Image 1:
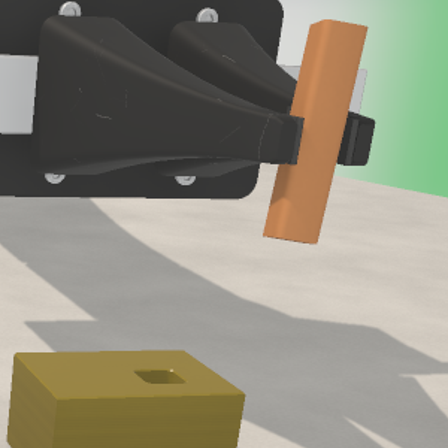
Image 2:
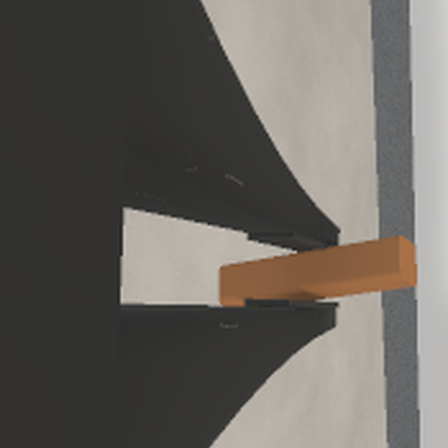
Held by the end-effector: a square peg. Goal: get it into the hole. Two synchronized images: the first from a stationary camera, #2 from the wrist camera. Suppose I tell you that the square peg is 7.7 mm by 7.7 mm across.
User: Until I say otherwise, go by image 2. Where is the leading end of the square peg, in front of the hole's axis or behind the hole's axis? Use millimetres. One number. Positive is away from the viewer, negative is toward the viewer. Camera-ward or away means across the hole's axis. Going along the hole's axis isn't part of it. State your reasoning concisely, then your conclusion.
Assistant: Image 2: tip at (232, 288), hole at (49, 363)
Image 1: tip at (289, 240), hole at (160, 376)
Let g be the gap along the axis, d the offset away from image 2's camera, and s the offset downward in image 2
s ≈ -15.4 mm
In image 2 it looks 27.7 mm out along the axis: 0.74 g + 0.67 d + 0.05 s = 27.7
In image 1 it looks 26.1 mm out along the axis: 0.95 g - 0.28 d - 0.12 s = 26.1
Solving: g = 28.7 mm, d = 10.8 mm
Final answer: 10.8
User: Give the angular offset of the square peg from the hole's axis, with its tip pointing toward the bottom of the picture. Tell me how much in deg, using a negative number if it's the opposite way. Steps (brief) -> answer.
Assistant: Tip at (232, 288)
30 mm back along its center line: (376, 266)
If it were straight, that would be at (386, 293)
The difference has a component of 24.6 px toward the top of the picture
At about 5.68 px/mm, that's 24.6 / 5.68 = 4.3 mm
Its back end leans asin(4.3 / 30) = 8° that way, so its tip points toward the bottom of the picture
Final answer: 8
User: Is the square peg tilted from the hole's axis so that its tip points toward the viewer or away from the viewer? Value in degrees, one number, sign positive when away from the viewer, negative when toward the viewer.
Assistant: 9
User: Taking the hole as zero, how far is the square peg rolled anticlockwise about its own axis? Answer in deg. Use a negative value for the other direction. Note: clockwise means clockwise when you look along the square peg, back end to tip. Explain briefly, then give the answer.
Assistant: Across its tip, its midline runs from (231, 308) to (232, 268)
Matched to the hole, that would run from (234, 308) to (230, 268)
So it's rolled about 10° clockwise
Final answer: -10
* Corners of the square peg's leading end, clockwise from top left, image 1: (260, 235), (276, 237), (319, 244), (302, 243)
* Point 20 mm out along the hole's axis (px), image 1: (174, 273)
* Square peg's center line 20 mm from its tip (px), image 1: (316, 123)
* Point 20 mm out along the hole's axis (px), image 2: (148, 370)
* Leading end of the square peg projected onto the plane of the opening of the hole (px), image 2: (99, 284)
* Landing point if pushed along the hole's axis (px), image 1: (262, 395)
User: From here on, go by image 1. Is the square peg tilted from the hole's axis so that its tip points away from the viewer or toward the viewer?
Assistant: Toward
